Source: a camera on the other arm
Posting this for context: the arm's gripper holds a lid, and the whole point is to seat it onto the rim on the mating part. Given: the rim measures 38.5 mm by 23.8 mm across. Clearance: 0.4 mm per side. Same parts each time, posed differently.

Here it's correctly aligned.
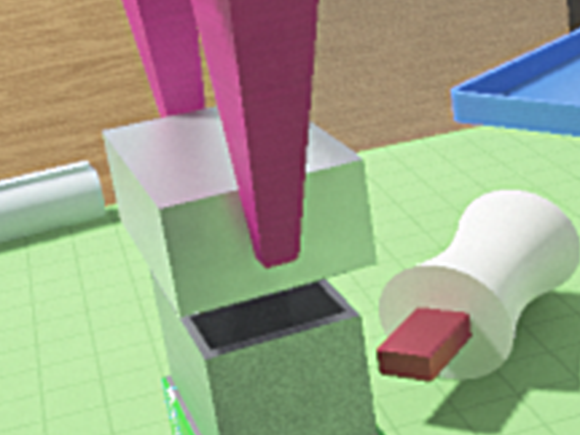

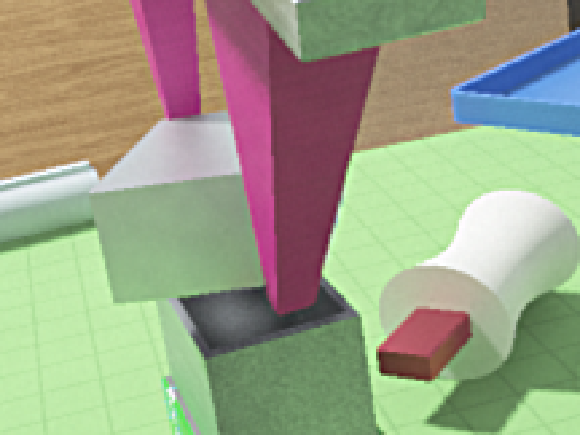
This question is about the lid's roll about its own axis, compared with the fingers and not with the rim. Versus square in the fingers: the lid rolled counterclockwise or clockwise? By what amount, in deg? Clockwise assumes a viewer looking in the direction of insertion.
clockwise, 24°
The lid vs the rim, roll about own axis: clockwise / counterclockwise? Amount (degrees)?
clockwise, 24°
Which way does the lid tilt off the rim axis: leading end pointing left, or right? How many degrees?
right, 1°
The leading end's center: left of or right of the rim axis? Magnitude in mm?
right, 1 mm
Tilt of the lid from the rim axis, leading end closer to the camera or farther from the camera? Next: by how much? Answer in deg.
closer, 4°

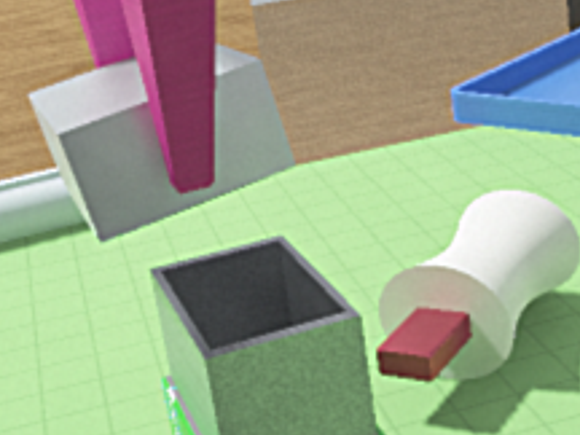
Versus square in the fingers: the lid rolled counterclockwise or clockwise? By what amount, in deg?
0°
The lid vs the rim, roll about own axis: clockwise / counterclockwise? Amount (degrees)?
0°
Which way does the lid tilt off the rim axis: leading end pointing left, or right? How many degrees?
right, 9°
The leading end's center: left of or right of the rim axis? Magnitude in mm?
left, 9 mm
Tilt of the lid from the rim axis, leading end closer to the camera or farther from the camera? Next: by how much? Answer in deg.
closer, 3°

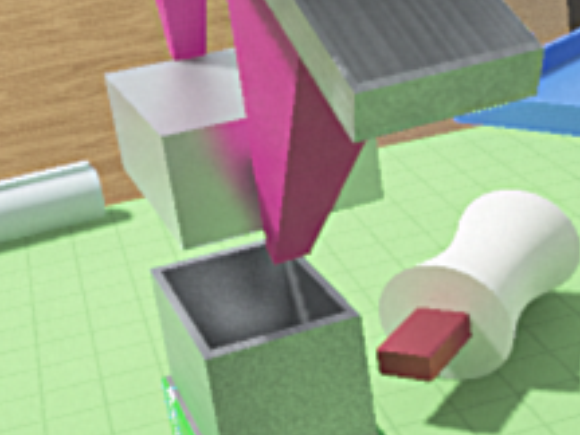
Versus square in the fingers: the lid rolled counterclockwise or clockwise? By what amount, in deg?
0°
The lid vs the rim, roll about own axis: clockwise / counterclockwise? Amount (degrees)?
0°
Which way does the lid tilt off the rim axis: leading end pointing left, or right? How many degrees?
0°
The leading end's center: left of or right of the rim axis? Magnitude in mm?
right, 2 mm
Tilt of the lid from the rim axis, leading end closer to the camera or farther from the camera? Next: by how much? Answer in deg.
0°

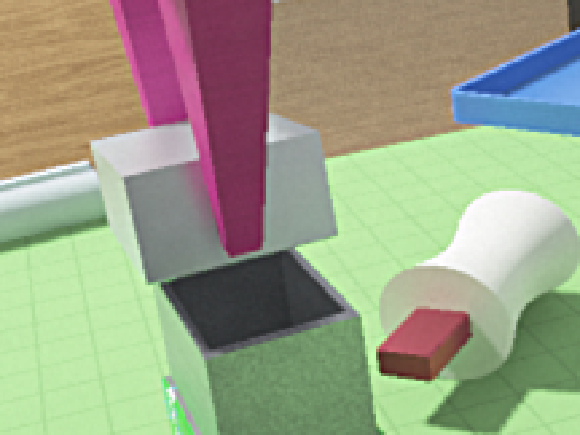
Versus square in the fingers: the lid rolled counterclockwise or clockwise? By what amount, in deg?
0°
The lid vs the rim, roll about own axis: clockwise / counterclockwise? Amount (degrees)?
clockwise, 2°
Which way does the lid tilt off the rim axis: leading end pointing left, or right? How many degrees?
right, 2°
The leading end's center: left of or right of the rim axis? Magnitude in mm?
left, 3 mm
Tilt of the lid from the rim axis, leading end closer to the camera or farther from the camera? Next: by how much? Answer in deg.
closer, 8°

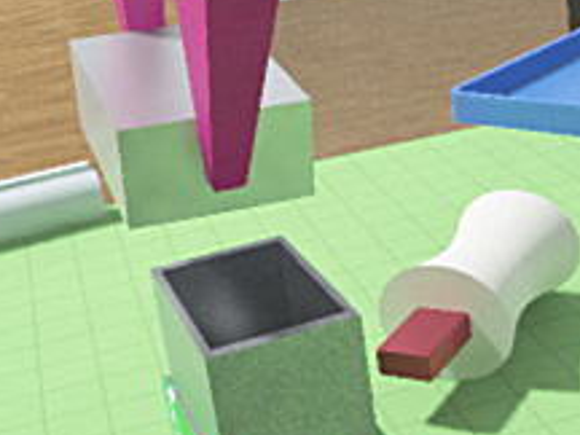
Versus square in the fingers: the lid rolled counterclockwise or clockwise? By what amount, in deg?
clockwise, 1°
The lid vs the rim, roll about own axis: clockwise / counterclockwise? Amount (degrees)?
clockwise, 1°
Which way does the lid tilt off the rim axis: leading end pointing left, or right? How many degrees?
left, 4°
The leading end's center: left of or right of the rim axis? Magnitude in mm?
left, 5 mm
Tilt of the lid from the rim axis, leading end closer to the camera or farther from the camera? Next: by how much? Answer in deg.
farther, 7°

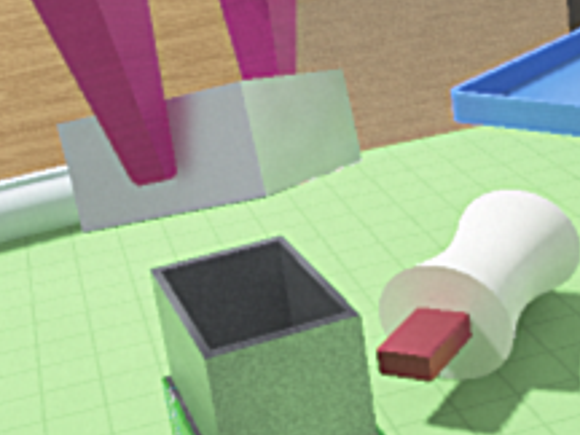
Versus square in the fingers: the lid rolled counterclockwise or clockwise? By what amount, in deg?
0°
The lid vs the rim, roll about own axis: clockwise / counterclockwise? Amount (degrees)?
clockwise, 36°
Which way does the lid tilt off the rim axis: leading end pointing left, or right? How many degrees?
right, 3°
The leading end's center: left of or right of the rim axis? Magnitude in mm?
right, 1 mm
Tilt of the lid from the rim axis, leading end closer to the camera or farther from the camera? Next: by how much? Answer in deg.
closer, 16°

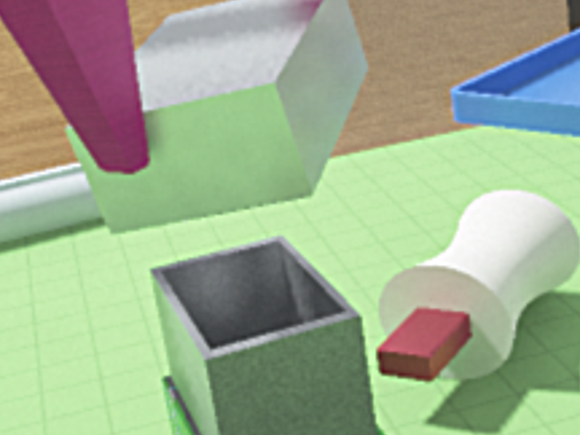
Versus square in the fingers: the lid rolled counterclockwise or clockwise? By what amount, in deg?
counterclockwise, 16°
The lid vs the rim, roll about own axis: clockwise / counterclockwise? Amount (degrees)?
clockwise, 32°
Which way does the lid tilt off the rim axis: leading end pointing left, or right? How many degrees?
right, 10°
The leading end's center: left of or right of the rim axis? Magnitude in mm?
right, 4 mm
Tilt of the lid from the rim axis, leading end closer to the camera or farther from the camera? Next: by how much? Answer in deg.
farther, 3°
